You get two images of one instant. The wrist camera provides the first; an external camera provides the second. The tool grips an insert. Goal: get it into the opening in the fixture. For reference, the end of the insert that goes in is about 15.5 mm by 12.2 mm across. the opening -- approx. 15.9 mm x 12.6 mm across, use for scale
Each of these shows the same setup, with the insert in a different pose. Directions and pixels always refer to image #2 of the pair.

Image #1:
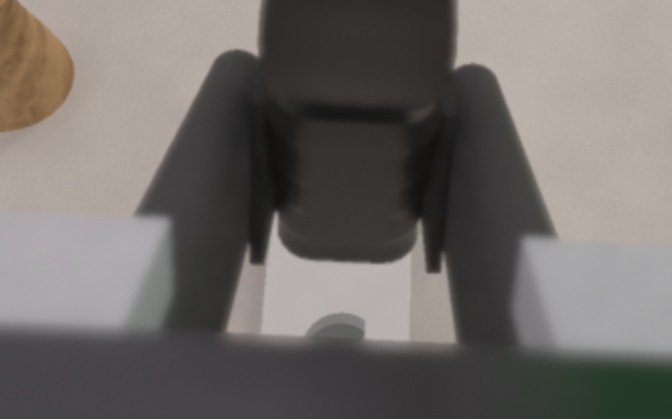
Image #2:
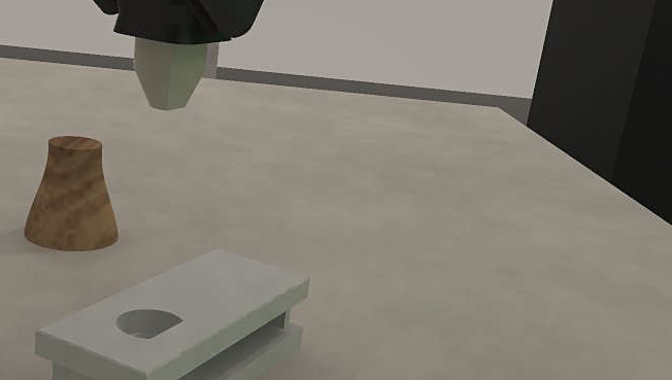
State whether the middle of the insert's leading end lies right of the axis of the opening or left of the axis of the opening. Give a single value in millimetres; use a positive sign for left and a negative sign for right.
0.0
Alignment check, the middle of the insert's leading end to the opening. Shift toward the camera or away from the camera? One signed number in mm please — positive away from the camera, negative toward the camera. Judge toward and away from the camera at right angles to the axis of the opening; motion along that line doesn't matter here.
0.0
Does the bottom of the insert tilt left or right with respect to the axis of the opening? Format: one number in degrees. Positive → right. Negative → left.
0.0
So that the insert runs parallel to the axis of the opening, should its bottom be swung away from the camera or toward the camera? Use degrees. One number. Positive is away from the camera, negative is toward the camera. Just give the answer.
0.0

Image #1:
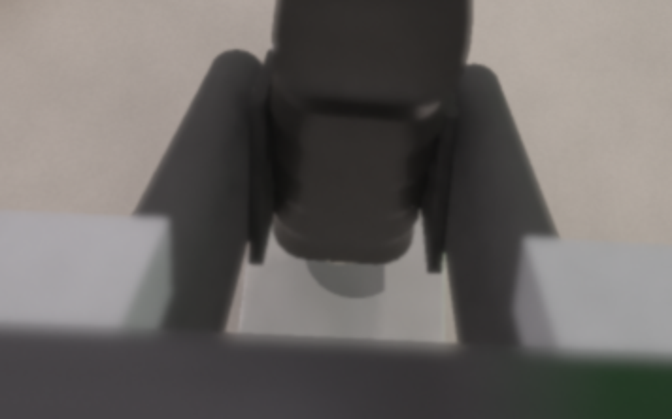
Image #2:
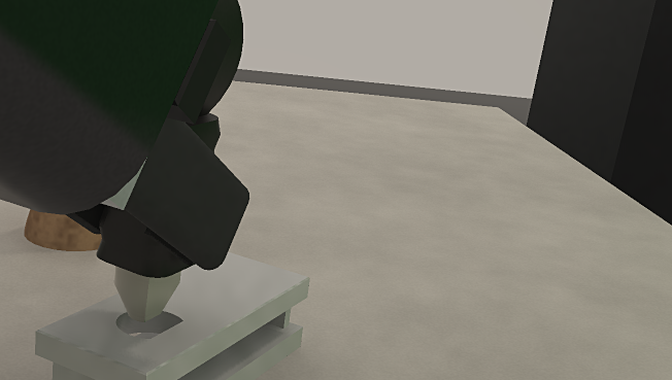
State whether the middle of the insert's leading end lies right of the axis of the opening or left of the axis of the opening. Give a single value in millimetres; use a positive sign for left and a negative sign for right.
1.5
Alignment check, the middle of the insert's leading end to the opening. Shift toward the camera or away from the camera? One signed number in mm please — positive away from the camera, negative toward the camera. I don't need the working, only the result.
-2.3
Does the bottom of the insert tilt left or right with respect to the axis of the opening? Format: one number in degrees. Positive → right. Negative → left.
-1.7
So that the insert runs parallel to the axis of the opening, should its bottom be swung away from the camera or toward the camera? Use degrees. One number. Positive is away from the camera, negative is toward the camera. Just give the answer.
-1.2
